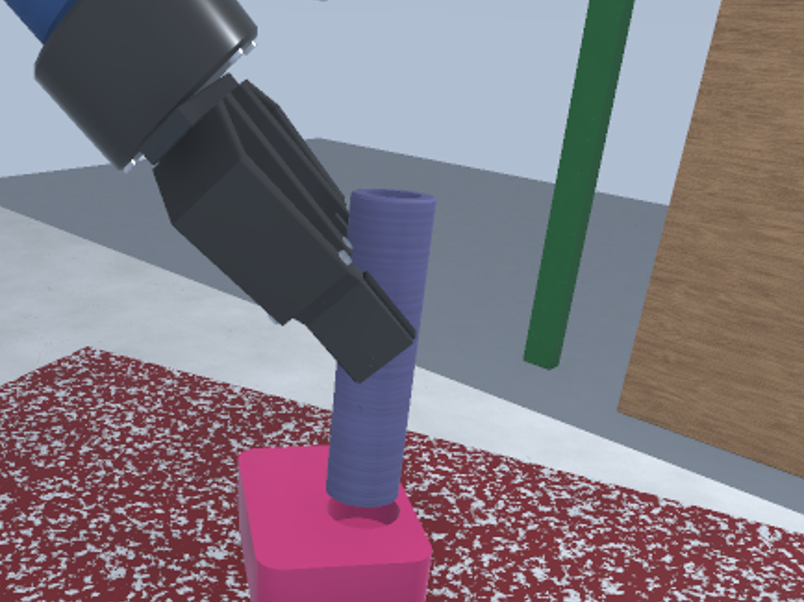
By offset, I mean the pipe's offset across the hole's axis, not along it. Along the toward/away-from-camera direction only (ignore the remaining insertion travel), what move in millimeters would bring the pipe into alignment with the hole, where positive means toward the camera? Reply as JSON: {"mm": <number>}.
{"mm": -3.1}
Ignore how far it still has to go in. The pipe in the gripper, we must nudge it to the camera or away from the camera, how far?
Away from the camera, 3.1 mm.
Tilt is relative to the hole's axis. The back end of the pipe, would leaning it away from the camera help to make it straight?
No
